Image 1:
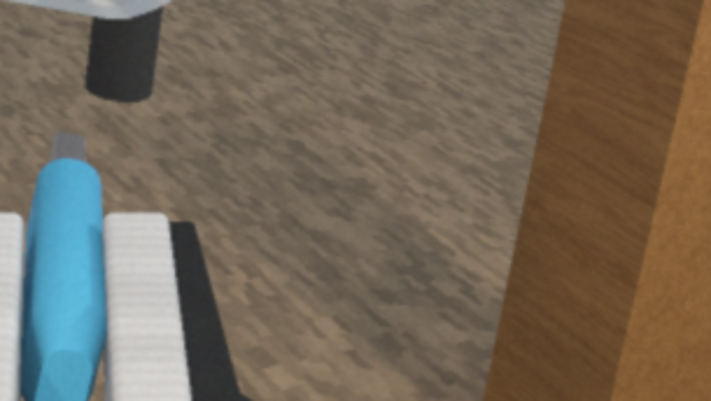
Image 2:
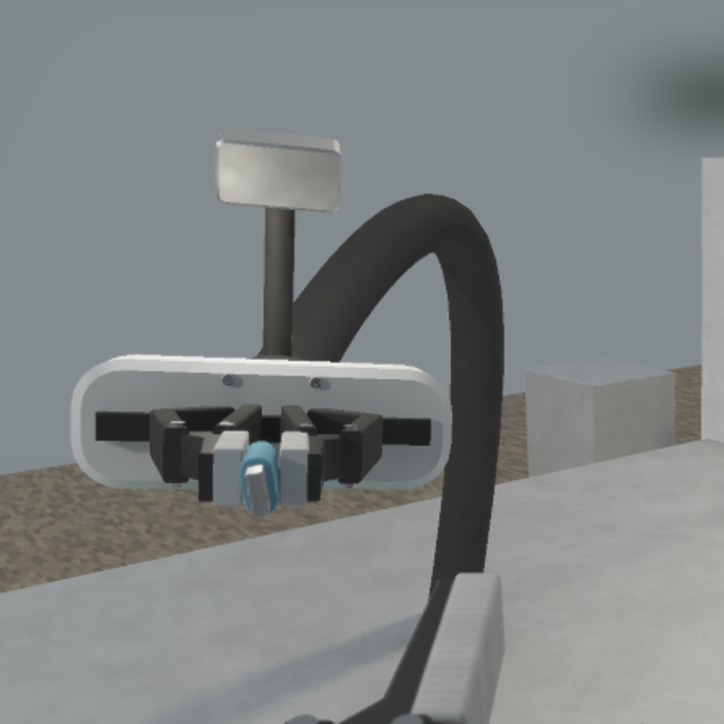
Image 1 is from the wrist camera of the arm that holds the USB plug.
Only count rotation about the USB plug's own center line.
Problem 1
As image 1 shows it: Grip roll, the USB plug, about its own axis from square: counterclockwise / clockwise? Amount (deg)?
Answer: 10.7 degrees clockwise

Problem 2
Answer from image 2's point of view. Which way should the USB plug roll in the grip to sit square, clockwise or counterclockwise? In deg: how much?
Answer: 10.7 degrees clockwise

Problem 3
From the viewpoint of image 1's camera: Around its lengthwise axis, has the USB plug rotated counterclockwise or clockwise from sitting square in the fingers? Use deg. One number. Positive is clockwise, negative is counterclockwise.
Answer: 10.7

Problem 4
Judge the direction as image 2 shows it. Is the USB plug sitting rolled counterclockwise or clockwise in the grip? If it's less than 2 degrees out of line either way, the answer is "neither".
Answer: Counterclockwise
